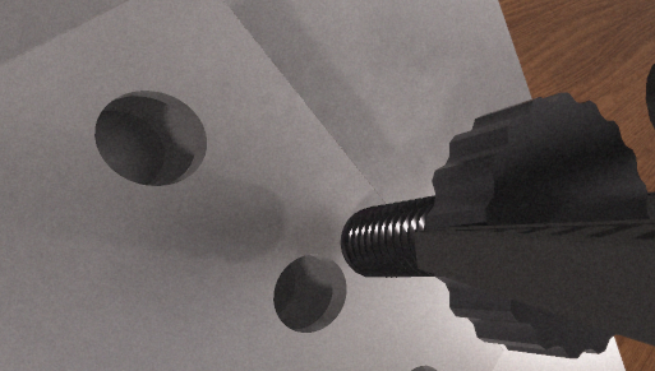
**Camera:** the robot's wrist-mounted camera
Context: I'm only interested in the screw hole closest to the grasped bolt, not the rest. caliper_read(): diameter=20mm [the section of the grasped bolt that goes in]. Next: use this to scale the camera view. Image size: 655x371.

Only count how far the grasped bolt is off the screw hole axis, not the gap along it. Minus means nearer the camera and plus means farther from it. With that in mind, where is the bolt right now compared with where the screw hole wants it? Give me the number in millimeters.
+9.0 mm

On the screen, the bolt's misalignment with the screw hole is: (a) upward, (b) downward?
(a) upward

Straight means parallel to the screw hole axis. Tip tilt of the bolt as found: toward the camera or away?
As found, the tip is tilted 5° away from the camera.

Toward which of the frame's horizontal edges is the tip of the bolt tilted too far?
Toward the bottom edge
